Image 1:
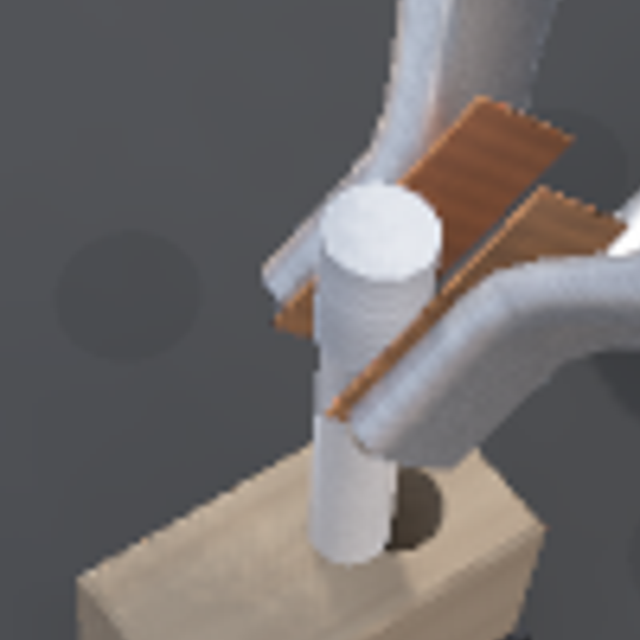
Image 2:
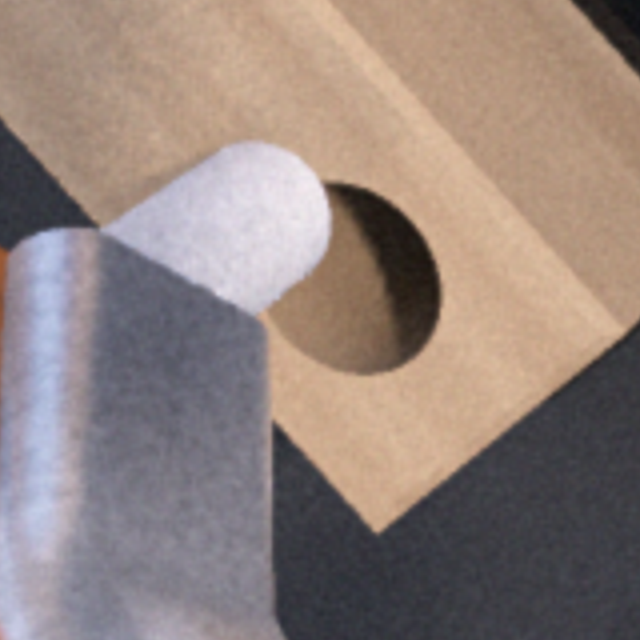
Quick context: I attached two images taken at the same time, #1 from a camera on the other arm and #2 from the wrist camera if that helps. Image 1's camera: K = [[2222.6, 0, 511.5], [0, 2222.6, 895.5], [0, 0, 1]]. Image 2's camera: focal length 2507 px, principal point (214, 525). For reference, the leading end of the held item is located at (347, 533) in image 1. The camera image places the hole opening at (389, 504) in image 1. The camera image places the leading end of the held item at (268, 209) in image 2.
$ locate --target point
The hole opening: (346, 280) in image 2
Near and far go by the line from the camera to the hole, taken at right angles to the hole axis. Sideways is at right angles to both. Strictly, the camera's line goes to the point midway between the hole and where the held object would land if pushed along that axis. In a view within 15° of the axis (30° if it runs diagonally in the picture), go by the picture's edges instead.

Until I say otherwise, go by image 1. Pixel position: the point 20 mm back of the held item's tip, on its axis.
(359, 424)
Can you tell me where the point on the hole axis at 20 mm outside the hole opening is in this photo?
(410, 397)
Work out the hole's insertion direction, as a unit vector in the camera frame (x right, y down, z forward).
[-0.16, 0.40, 0.90]
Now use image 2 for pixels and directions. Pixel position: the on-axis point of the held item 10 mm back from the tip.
(192, 264)
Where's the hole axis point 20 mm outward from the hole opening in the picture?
(192, 415)
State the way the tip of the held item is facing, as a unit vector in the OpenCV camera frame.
[0.45, -0.42, 0.78]
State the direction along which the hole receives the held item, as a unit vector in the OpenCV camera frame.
[0.46, -0.45, 0.76]
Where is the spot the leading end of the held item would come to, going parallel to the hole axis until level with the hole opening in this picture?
(270, 207)
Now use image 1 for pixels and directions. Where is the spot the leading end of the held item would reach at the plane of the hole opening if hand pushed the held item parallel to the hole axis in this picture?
(347, 534)
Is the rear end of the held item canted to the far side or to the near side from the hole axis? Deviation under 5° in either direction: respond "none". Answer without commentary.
none
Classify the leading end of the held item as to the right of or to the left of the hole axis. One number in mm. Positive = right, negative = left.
-4.0
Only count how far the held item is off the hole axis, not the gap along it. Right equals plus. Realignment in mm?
4.0 mm
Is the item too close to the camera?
Yes.
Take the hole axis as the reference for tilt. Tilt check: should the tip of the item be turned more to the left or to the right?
left
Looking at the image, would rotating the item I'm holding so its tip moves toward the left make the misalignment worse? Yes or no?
No
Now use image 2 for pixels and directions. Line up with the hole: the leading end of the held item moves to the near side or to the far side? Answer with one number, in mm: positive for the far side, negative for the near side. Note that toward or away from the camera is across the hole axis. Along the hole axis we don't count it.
-0.9
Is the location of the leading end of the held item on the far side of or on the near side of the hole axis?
far side
